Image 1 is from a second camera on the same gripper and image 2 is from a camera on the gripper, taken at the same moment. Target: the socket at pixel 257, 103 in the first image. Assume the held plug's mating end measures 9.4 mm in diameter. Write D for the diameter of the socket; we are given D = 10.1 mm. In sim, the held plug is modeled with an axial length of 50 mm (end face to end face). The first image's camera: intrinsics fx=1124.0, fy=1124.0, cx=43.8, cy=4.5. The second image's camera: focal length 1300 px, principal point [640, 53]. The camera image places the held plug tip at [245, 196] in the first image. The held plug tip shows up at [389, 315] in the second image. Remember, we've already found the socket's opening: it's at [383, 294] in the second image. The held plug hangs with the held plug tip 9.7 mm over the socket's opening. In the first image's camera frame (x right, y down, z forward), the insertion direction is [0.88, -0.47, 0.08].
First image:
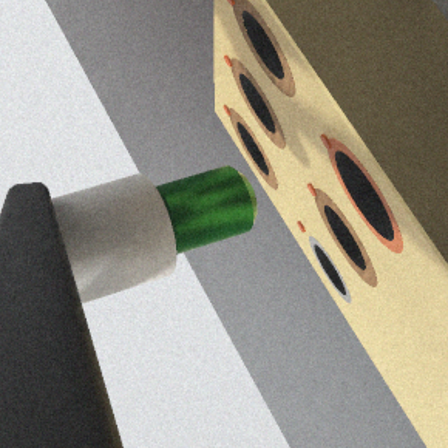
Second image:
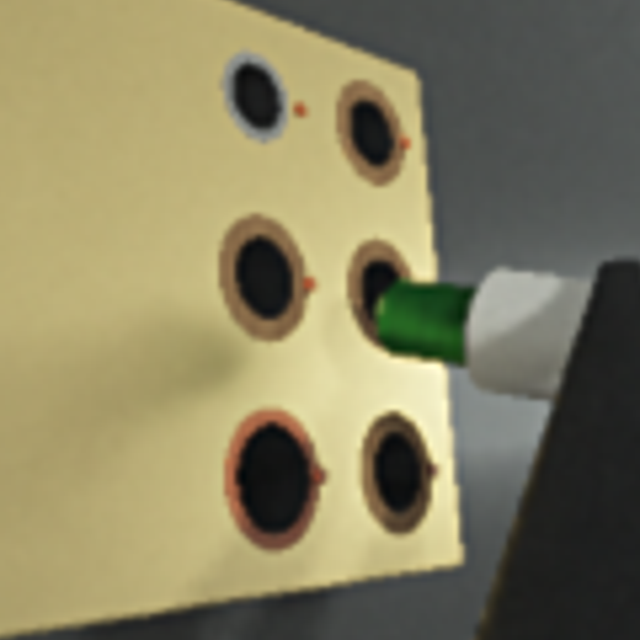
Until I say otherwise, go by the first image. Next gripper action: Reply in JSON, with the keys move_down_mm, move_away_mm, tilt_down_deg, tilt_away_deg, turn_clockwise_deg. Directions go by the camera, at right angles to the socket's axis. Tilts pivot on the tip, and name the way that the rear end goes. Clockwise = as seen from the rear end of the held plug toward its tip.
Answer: {"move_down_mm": -10.5, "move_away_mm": 8.4, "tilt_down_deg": 11, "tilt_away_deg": 15, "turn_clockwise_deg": 0}
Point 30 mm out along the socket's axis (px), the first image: [78, 201]
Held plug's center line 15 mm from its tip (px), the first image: [146, 226]
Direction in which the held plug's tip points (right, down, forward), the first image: [0.93, -0.22, 0.29]
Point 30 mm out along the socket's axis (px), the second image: [579, 244]
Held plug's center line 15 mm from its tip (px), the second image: [502, 331]
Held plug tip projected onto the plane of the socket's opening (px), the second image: [326, 331]
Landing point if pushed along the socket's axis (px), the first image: [306, 162]

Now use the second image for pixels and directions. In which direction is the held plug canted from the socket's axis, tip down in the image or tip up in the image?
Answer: Up

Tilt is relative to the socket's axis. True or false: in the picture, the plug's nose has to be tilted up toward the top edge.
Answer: False
